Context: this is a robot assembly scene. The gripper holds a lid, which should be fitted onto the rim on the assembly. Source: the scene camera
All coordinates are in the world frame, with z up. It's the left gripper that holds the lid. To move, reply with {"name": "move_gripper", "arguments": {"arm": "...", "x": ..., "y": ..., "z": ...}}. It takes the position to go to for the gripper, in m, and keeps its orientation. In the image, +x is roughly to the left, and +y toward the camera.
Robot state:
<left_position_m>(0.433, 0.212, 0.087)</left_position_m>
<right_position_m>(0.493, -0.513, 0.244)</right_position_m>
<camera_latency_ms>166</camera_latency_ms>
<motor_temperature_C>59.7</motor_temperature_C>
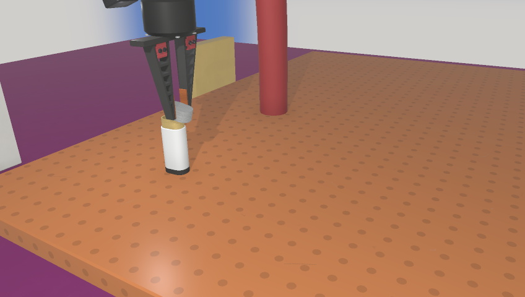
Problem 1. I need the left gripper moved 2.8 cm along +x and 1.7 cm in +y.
{"name": "move_gripper", "arguments": {"arm": "left", "x": 0.461, "y": 0.229, "z": 0.087}}
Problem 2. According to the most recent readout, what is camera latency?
166 ms
